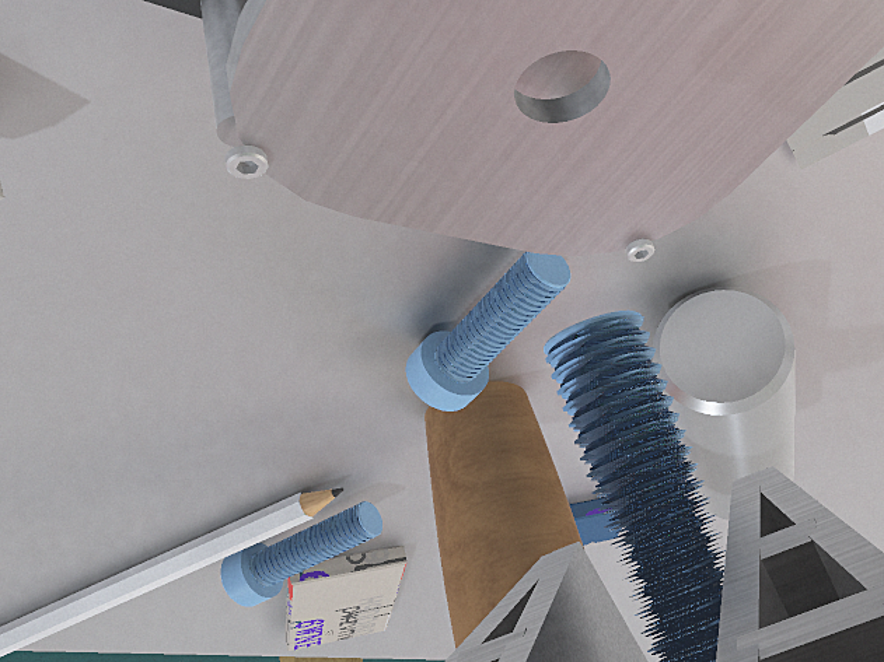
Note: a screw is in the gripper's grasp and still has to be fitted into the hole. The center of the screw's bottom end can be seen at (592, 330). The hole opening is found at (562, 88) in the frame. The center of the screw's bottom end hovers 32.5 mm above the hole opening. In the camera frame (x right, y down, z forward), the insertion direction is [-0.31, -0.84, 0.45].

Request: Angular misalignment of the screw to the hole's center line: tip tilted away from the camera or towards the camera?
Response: Towards
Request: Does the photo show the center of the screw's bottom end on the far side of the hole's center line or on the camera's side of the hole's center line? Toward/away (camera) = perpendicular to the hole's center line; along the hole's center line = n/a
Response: Camera's side
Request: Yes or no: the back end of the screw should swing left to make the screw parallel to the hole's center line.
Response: Yes
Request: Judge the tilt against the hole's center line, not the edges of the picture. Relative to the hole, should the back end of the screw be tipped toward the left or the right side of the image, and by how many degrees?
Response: Toward the left side, 1.8 degrees
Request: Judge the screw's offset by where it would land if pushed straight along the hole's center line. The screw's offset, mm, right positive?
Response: -4.9 mm
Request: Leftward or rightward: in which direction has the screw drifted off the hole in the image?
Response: Leftward
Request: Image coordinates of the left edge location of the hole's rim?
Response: (515, 102)
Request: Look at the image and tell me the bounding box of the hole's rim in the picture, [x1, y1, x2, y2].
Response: [514, 50, 610, 123]
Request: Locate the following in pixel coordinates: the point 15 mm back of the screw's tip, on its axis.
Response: (647, 483)
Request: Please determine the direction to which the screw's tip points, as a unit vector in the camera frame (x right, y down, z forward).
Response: [-0.35, -0.92, 0.20]
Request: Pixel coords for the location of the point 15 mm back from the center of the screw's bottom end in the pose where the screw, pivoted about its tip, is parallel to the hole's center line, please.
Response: (638, 476)
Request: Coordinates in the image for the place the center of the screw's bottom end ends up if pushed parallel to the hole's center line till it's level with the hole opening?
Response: (512, 78)
